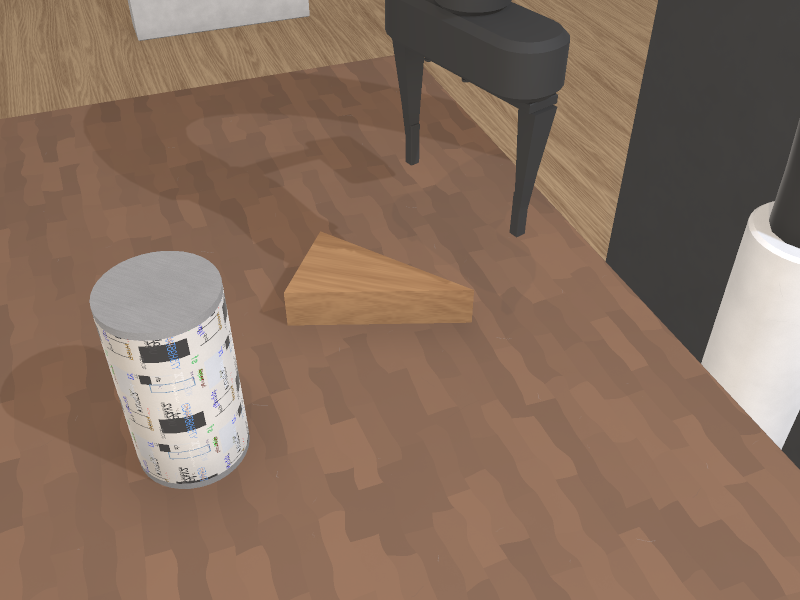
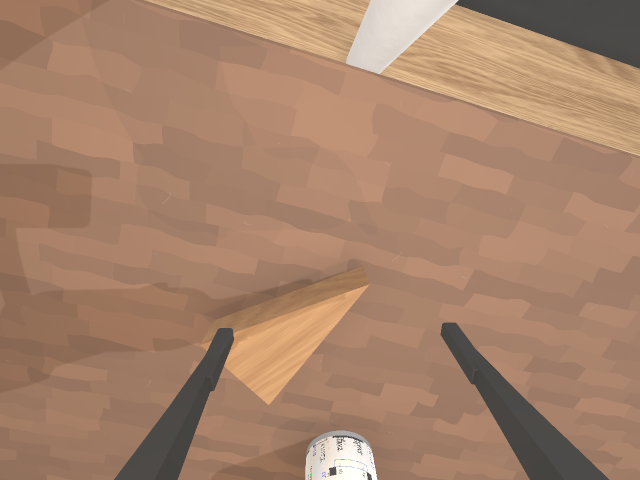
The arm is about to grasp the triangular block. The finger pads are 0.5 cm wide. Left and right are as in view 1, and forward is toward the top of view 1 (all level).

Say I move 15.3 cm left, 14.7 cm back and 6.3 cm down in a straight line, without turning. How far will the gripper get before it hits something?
About 19.9 cm
